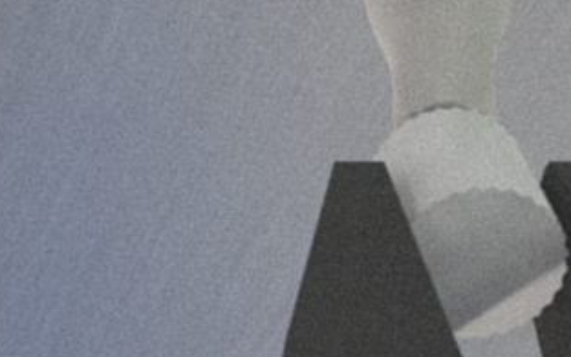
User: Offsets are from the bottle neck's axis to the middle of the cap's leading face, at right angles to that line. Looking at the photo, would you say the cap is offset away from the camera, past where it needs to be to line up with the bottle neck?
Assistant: Yes
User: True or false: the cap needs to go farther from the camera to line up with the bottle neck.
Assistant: False
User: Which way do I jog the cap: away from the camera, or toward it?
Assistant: toward
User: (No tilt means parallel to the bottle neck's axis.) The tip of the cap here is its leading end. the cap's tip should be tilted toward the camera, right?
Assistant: yes
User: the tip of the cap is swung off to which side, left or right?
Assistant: left
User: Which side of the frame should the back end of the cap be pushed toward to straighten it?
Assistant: Left
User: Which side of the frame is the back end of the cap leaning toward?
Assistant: Right
